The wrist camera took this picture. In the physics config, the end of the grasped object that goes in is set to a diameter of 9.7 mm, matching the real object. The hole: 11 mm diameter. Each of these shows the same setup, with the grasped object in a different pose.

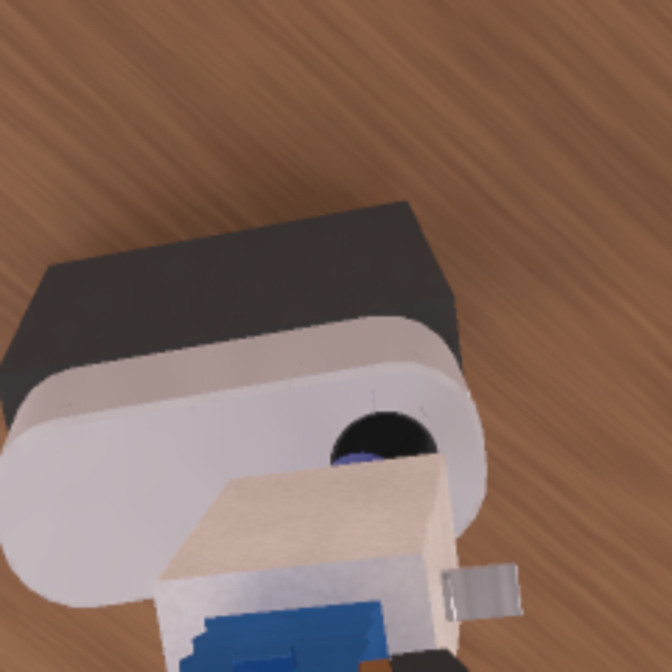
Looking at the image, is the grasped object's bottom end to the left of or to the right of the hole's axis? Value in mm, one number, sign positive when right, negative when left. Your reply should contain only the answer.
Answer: -3.1
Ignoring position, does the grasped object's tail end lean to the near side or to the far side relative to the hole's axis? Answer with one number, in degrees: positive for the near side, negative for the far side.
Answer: 9
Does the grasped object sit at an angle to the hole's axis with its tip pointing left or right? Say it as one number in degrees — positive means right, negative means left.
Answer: 7
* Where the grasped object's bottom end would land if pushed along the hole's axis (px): (356, 468)

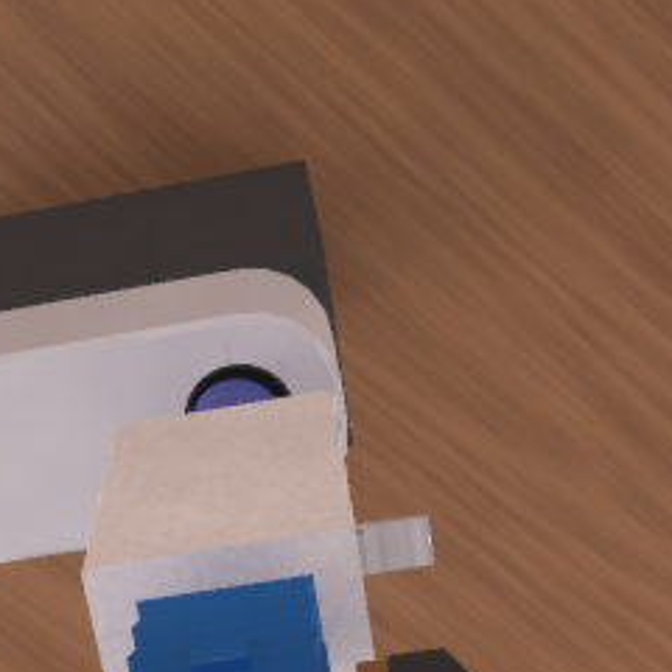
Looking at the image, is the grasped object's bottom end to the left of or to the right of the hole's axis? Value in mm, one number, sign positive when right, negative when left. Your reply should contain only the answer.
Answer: -0.4
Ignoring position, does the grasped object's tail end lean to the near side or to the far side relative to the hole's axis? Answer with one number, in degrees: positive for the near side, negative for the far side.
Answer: 0
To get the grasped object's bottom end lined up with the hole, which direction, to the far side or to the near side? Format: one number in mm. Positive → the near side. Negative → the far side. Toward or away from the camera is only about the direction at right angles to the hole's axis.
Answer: -0.1
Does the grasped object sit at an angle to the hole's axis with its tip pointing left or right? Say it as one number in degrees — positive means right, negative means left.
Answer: 0
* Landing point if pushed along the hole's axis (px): (236, 417)

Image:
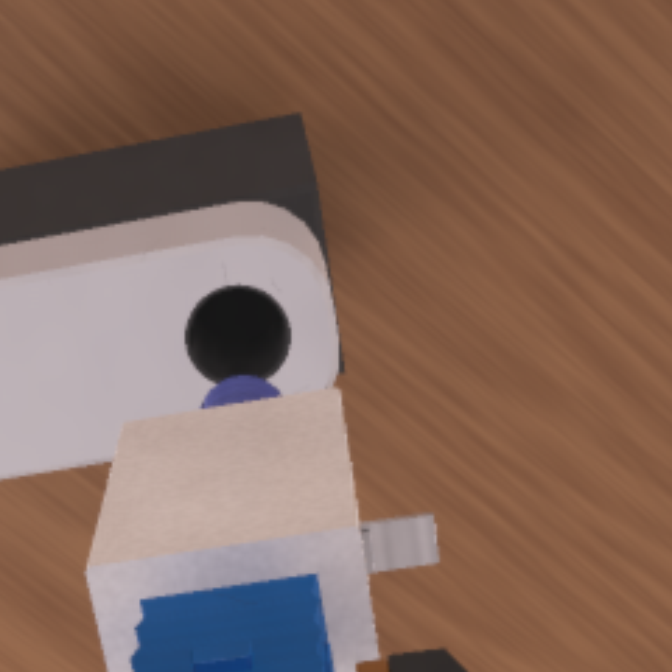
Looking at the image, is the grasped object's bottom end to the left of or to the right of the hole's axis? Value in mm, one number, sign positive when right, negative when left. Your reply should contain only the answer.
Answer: 0.7
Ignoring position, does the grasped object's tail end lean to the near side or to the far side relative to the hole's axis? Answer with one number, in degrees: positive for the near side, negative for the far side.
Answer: 0
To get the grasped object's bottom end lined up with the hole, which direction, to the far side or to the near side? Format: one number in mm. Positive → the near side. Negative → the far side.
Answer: 4.7
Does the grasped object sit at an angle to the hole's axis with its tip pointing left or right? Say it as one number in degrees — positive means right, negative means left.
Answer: 1
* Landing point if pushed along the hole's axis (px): (244, 377)

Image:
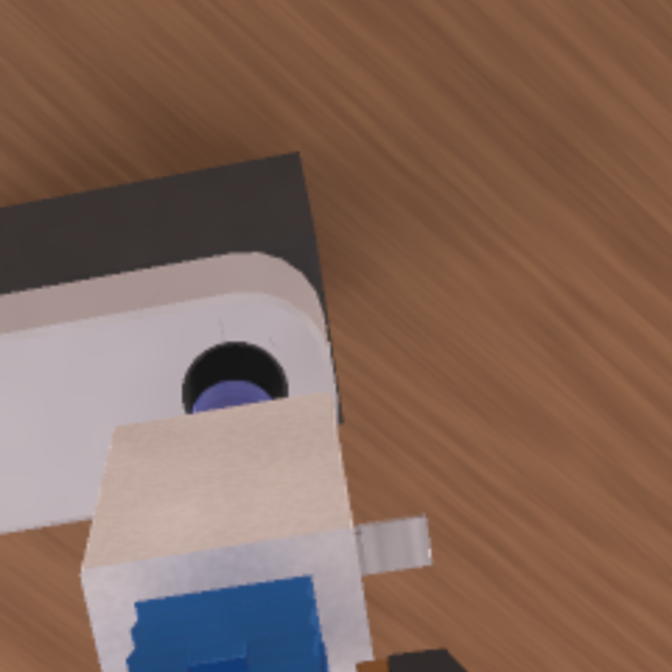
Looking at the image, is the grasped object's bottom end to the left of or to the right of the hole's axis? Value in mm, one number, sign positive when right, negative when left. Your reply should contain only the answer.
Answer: 0.0
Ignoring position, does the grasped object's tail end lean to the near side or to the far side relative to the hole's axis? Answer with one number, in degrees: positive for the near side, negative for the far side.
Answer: 0
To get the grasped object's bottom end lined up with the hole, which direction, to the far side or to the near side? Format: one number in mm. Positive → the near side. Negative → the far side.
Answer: 0.0
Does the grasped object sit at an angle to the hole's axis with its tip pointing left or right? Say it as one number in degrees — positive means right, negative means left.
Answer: 0
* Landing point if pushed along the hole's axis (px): (235, 393)

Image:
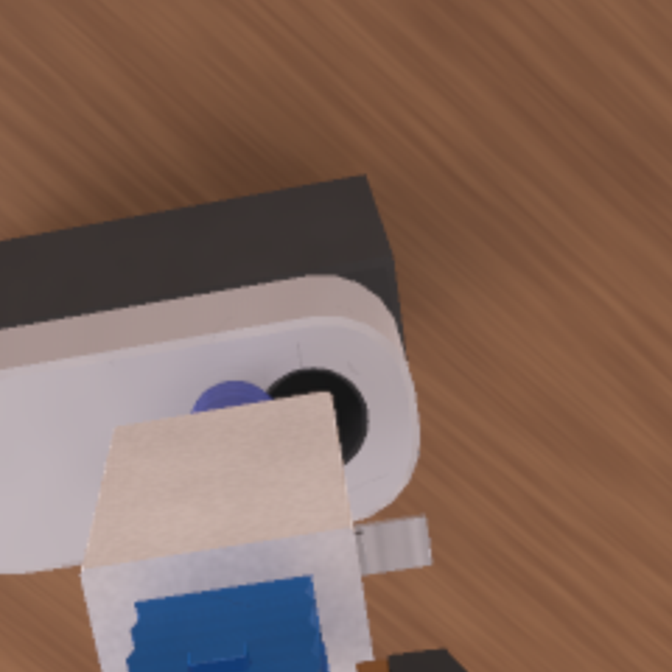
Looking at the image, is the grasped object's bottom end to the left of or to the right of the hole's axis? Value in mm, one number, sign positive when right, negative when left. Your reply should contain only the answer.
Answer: -8.3
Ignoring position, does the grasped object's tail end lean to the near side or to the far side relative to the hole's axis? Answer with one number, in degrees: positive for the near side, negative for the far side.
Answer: -1
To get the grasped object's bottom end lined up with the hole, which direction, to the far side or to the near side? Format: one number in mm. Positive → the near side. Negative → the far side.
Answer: -0.4
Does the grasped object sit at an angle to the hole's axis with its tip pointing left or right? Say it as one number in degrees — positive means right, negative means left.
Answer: -1
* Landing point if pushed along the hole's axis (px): (234, 419)

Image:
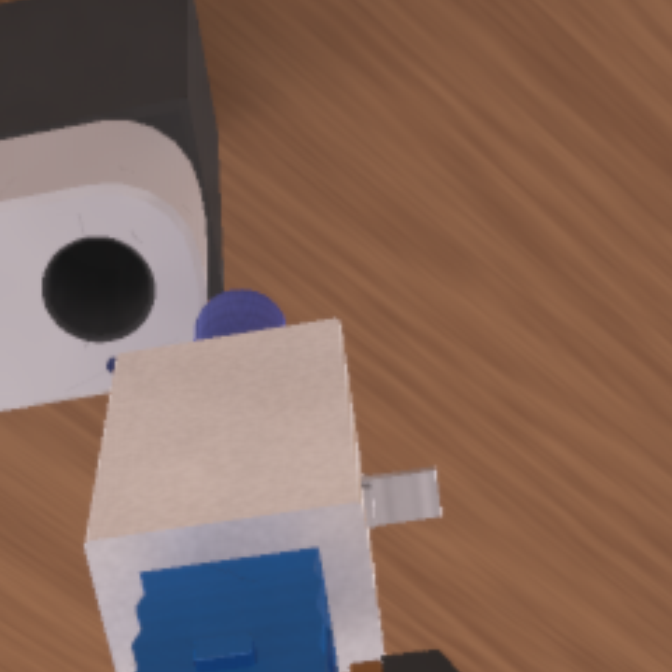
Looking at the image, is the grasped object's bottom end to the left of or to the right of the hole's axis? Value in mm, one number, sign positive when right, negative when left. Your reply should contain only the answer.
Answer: 15.1
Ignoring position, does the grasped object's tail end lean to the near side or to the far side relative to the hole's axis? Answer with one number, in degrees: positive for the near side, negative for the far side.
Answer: 2
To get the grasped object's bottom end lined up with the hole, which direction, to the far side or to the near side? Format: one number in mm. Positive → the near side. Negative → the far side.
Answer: 2.0
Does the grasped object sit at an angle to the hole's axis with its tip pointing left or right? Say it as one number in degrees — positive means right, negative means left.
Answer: 2
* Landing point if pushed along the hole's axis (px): (239, 311)

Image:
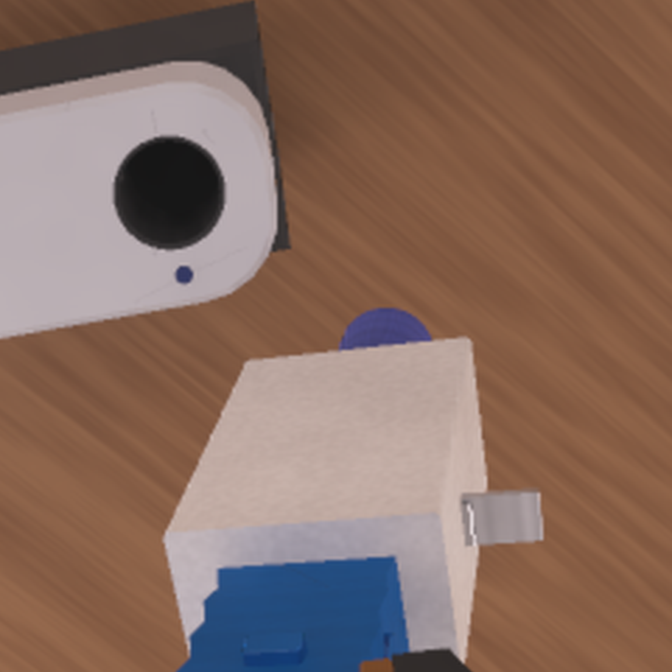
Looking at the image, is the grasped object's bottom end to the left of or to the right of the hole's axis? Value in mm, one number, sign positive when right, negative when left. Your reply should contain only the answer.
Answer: 23.2
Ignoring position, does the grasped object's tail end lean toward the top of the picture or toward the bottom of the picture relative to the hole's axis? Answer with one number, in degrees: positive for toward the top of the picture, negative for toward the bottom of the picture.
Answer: -7
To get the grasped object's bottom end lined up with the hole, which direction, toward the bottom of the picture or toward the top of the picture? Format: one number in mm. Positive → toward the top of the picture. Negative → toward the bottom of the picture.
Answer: 13.7
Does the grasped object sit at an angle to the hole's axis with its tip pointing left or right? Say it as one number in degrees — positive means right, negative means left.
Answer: 10
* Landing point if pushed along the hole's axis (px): (378, 321)

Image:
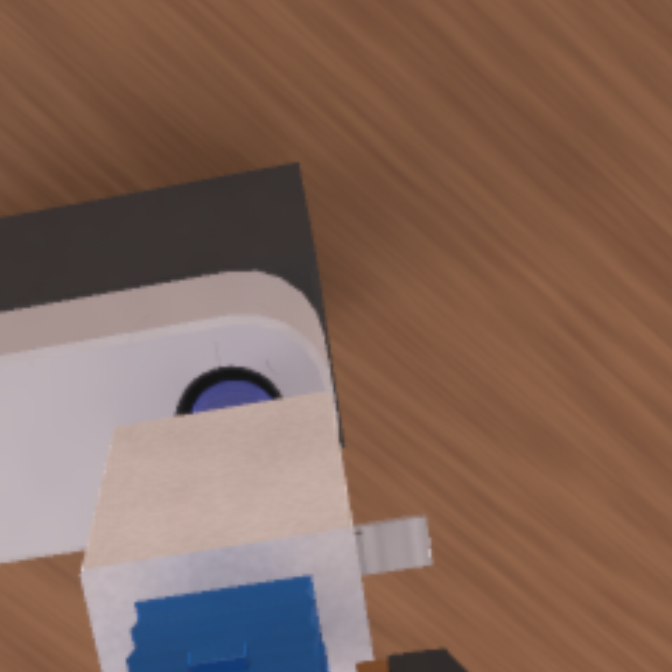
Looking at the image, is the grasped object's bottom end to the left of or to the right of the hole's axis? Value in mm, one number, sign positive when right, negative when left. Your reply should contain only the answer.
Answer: 0.4
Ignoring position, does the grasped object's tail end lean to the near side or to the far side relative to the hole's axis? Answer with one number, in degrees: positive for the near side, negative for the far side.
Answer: 0
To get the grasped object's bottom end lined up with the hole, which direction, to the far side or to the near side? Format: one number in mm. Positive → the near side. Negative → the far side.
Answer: -0.1
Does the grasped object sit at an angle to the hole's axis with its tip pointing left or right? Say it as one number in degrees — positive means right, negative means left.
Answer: 0
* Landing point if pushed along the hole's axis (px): (234, 420)
